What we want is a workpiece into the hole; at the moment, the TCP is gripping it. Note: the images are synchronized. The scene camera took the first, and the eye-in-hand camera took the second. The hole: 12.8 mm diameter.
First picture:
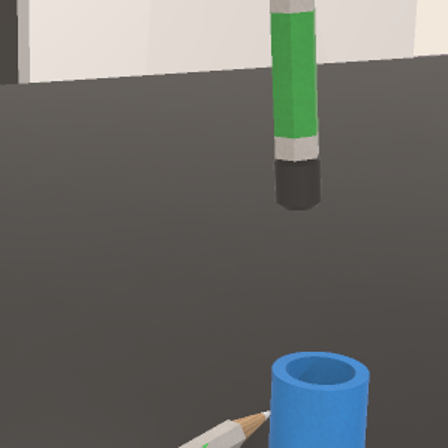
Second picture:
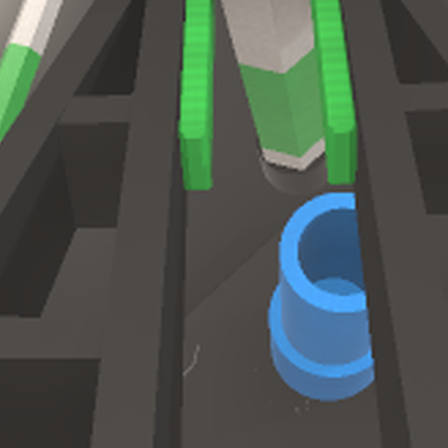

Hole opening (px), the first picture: (320, 370)
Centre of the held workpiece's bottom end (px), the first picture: (298, 205)
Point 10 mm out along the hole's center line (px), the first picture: (323, 319)
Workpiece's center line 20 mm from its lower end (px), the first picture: (295, 96)
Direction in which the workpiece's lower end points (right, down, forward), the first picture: [0.07, 0.96, 0.26]
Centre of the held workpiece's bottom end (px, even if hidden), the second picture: (299, 163)
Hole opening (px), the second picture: (343, 251)
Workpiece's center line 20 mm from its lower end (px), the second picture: (286, 97)
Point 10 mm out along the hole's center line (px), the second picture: (346, 230)
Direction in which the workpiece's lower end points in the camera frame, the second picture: [0.08, 0.52, 0.85]
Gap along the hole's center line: 30 mm
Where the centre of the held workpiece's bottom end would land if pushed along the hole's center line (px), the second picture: (297, 236)
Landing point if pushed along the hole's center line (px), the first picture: (291, 359)
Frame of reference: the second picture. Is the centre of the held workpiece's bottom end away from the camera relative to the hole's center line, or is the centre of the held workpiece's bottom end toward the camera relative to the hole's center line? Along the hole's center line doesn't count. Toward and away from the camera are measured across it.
Away
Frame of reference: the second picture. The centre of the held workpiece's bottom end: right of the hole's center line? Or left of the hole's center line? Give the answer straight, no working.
Left
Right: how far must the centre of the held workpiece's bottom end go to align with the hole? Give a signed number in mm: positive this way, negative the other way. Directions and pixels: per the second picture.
7
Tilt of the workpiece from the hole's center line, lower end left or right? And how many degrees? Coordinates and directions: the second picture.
4 degrees right
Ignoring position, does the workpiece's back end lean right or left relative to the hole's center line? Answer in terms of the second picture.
Left
